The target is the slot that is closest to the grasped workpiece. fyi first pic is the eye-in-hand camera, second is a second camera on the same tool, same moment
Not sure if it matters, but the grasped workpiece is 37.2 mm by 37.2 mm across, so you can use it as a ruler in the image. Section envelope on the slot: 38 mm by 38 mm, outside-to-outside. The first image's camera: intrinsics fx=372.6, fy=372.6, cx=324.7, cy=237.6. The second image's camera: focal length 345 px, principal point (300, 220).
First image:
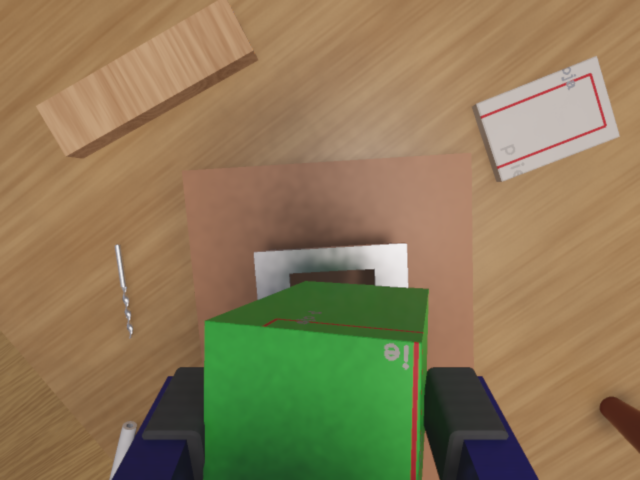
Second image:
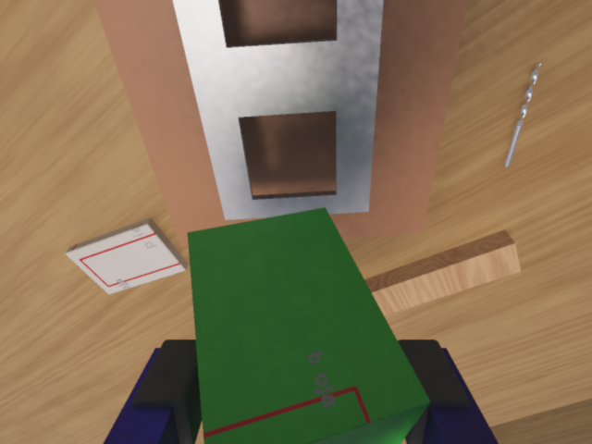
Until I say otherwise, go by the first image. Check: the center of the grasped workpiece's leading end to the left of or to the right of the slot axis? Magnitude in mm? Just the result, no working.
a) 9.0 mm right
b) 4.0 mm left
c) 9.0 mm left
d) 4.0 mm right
a
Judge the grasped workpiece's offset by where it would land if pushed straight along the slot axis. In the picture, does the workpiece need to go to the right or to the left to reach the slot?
It needs to go to the left.
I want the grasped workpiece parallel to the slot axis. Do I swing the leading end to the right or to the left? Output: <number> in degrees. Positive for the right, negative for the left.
-15.0
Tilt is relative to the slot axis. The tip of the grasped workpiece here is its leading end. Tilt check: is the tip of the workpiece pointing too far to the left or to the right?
right
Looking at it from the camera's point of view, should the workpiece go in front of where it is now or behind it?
behind
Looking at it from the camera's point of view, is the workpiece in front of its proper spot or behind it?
front
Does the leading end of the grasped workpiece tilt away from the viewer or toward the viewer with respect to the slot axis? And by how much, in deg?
Away, 7.7 deg
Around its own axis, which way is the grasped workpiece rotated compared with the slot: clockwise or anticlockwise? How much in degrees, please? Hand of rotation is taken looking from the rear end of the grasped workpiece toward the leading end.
Clockwise, 3.6 deg
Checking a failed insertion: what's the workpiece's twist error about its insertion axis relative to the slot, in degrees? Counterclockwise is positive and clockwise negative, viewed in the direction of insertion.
-3.6°
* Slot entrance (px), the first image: (334, 312)
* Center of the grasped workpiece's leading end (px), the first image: (363, 346)
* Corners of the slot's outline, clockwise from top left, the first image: (288, 273), (374, 268), (378, 350), (295, 355)
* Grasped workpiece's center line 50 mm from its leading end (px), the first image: (308, 433)
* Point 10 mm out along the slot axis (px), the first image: (334, 320)
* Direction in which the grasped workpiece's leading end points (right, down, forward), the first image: [0.29, -0.02, 0.96]
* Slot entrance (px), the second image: (291, 158)
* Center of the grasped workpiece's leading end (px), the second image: (263, 264)
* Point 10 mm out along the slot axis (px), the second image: (290, 170)
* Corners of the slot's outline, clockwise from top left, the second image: (237, 117), (336, 110), (336, 194), (252, 199)
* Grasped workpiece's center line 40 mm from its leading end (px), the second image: (301, 398)
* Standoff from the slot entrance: 54.4 mm
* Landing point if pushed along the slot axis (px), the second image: (272, 175)
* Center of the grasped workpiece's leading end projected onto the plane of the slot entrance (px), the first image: (352, 295)
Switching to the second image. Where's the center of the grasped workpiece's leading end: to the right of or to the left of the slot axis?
Left
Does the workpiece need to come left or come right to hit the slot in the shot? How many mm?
Right, 7.4 mm
